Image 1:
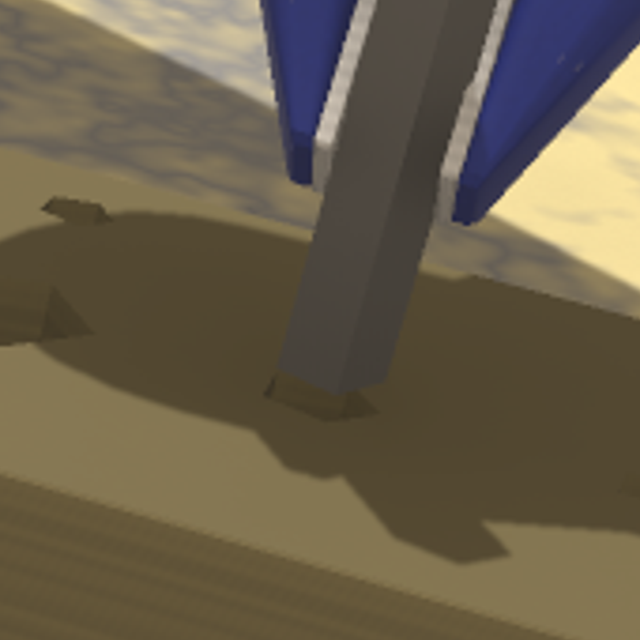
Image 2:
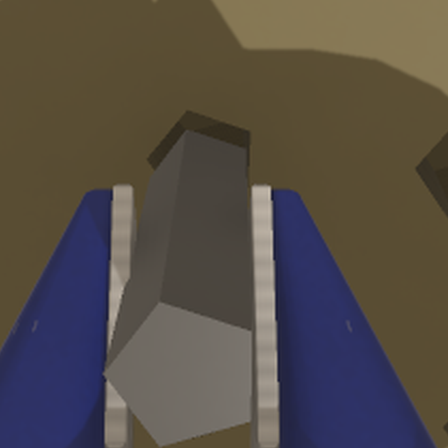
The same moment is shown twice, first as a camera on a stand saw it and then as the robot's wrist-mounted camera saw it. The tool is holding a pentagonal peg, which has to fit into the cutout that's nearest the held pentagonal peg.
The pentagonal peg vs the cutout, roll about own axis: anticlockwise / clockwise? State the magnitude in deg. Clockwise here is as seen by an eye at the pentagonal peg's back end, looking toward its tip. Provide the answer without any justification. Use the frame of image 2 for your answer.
anticlockwise, 2°

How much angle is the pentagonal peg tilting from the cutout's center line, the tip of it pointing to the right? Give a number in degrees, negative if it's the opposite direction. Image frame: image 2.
1

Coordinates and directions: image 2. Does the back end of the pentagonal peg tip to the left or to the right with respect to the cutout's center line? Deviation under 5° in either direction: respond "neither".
neither

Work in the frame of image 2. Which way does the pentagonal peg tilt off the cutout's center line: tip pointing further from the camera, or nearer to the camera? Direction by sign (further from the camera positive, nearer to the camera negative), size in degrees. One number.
7

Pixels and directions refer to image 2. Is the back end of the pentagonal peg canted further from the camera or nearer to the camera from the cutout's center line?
nearer
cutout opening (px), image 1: [319, 396]
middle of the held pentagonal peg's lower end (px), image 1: [328, 365]
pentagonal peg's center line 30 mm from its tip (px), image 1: [418, 50]
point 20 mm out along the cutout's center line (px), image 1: [376, 181]
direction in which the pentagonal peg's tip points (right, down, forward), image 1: [-0.13, 0.78, 0.62]
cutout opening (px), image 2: [203, 161]
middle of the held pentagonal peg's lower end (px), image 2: [202, 178]
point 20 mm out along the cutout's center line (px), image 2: [202, 252]
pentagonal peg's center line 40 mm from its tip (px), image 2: [187, 352]
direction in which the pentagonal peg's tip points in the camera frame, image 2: [0.03, -0.21, 0.98]
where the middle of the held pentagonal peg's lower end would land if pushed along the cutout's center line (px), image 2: [202, 167]
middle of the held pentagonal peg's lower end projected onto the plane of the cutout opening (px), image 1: [321, 394]
